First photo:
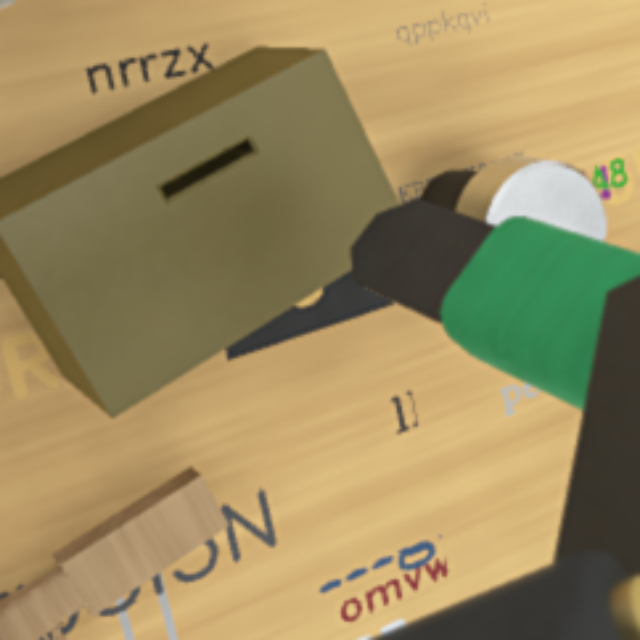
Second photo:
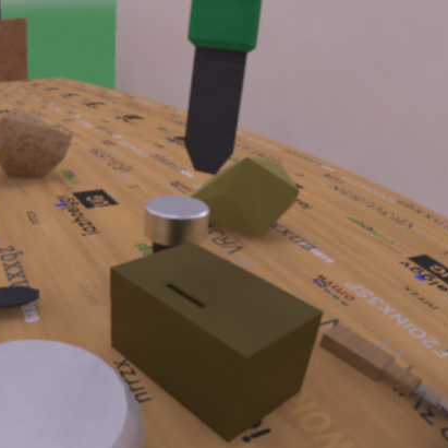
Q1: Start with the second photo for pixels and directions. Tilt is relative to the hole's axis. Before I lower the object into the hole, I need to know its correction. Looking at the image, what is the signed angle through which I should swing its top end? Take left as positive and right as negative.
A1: 2.9°

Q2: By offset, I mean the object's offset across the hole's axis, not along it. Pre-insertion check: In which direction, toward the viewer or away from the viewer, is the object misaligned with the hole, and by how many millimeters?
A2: Away from the viewer, 14.4 mm

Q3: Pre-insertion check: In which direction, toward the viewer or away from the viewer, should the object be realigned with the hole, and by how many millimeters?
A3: Toward the viewer, 14.4 mm

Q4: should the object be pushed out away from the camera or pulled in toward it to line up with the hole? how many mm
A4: pulled in toward the camera, 14.4 mm

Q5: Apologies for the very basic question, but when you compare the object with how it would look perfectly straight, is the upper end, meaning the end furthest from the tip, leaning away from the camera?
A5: Yes

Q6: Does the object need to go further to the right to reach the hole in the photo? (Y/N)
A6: N

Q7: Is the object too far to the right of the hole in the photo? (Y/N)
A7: Y

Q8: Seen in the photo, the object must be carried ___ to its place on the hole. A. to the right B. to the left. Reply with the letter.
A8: B
